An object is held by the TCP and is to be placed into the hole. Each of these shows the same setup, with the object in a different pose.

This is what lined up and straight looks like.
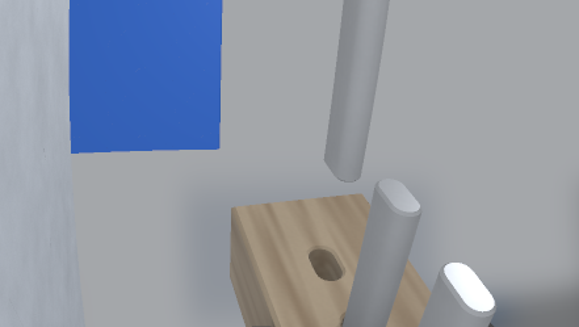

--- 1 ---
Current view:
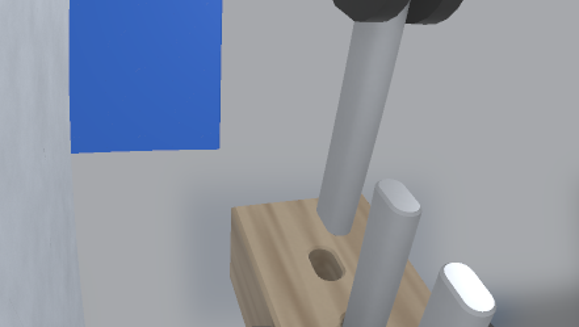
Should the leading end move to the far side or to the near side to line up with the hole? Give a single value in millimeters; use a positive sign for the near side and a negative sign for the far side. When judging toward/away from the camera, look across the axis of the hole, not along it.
0.2
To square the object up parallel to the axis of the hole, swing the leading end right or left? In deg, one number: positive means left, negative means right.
-3
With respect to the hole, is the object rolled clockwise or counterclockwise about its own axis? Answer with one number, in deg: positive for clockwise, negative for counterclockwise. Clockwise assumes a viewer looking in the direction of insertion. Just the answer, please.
-3
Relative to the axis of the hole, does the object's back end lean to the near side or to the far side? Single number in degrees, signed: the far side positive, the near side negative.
-5

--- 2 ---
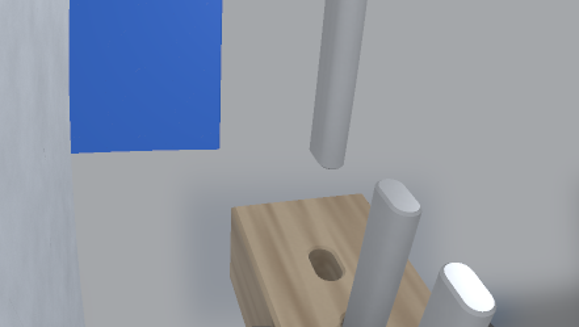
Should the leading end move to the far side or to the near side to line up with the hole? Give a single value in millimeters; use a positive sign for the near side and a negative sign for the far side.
5.3
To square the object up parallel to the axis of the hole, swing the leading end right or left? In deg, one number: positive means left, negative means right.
0
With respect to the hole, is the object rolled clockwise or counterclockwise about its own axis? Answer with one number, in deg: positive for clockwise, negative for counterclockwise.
0
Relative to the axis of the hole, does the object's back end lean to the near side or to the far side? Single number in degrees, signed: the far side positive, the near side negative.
0
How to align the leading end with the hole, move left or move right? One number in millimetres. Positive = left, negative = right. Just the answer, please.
-3.1

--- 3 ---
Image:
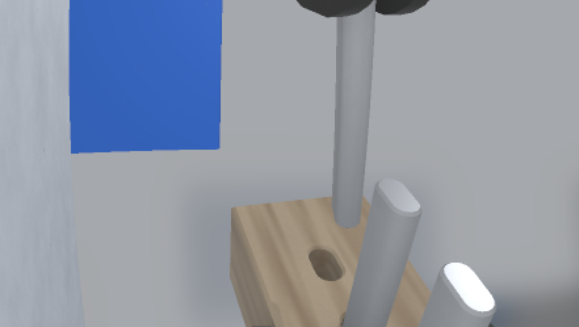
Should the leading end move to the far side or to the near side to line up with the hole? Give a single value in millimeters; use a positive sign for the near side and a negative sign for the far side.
3.5
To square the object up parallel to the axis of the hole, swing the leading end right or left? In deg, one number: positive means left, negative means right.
5
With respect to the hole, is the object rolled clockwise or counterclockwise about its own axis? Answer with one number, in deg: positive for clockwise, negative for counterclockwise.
13
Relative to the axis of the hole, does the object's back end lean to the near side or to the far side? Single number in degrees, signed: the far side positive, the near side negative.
-7
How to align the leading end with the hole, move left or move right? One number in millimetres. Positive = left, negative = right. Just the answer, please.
2.1

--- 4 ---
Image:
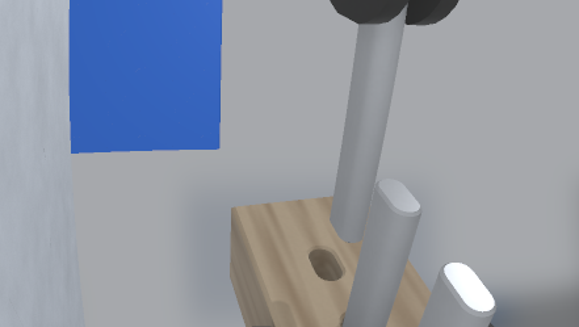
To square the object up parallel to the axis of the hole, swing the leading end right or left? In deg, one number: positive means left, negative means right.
0
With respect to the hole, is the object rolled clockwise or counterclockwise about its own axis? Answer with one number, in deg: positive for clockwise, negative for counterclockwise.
1
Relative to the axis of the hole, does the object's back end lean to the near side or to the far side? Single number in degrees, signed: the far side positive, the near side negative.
0
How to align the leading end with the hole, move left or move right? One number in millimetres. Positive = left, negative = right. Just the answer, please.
2.7

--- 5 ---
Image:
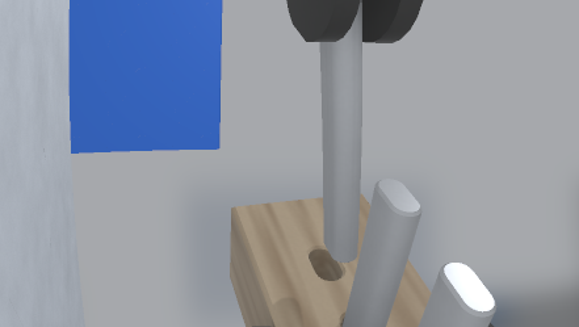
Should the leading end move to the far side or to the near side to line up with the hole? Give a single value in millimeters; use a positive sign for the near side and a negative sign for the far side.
-3.1
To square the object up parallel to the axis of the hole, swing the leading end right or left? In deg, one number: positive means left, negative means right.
8
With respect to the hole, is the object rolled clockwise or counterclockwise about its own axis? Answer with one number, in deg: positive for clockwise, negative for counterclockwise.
2
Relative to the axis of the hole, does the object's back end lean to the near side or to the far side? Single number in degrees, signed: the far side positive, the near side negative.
1
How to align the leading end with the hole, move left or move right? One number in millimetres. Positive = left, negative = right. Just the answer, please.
2.3

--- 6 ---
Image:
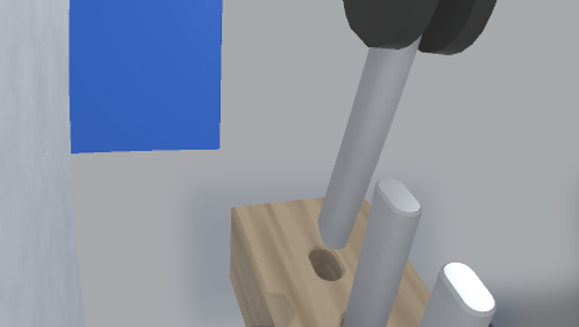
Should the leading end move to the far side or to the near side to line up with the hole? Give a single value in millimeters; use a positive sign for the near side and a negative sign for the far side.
0.3
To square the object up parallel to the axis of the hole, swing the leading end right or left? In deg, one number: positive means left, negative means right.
-7
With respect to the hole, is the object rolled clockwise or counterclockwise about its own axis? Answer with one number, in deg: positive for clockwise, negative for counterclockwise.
8
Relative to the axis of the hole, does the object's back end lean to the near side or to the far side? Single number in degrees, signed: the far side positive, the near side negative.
-6
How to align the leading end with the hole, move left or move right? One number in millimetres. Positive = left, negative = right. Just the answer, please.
0.1

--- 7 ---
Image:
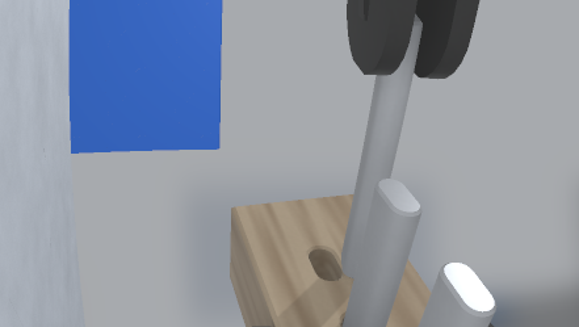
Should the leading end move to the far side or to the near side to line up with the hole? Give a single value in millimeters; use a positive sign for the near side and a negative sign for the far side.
-0.2
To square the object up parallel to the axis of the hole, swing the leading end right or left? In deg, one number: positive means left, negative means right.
-1
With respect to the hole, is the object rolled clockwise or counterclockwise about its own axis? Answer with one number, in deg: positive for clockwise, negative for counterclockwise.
20
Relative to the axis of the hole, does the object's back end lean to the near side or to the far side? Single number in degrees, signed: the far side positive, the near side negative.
0
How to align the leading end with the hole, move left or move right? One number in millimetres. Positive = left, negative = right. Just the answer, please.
5.6
